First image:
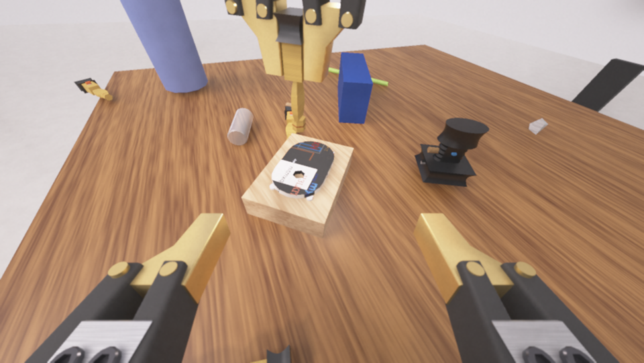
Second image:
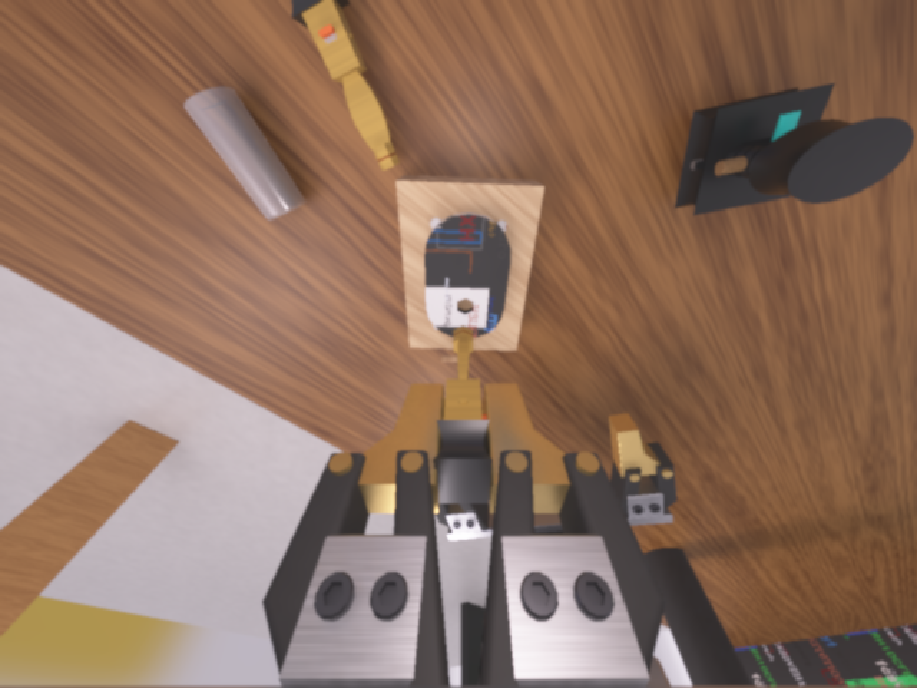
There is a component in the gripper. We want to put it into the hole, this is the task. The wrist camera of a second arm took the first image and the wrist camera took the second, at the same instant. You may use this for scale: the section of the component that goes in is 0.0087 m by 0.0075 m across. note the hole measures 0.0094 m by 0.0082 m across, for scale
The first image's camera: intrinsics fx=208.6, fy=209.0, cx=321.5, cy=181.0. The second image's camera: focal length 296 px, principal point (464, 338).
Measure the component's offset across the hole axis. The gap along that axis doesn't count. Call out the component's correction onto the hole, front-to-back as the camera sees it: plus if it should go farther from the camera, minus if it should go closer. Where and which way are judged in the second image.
+6.8 mm
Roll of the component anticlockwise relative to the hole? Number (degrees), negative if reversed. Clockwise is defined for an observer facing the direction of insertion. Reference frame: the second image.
2
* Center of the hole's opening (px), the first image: (298, 174)
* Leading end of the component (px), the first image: (299, 129)
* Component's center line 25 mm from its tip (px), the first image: (297, 91)
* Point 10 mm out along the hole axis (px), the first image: (298, 164)
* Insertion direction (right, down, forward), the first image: [-0.05, 0.68, 0.73]
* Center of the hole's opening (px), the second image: (465, 306)
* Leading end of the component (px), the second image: (463, 334)
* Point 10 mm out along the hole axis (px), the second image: (465, 316)
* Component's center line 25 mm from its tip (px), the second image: (463, 376)
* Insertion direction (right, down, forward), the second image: [0.00, -0.57, 0.82]
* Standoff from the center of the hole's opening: 0.0353 m
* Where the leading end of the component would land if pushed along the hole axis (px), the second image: (463, 294)
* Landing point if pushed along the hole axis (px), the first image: (300, 168)
